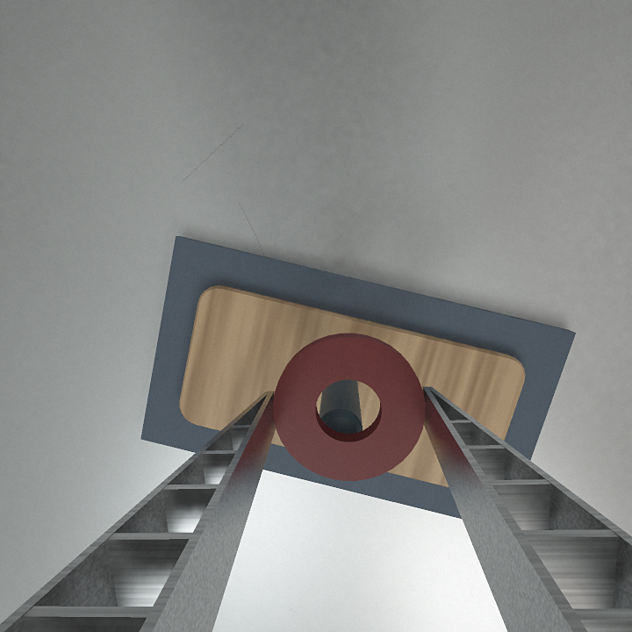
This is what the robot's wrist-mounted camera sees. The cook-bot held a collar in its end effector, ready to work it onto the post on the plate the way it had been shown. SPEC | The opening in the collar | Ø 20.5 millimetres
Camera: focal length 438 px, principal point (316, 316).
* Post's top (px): (339, 433)
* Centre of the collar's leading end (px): (348, 403)
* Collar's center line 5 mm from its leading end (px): (348, 410)
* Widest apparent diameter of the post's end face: 34 px
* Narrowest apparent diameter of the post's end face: 31 px
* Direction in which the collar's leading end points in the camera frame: [0.06, -0.18, 0.98]
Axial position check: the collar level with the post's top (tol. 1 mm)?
Yes
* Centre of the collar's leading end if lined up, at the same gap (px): (339, 433)
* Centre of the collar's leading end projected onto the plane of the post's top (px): (348, 403)
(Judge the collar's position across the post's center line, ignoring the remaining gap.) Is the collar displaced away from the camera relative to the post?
No
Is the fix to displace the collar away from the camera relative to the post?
Yes
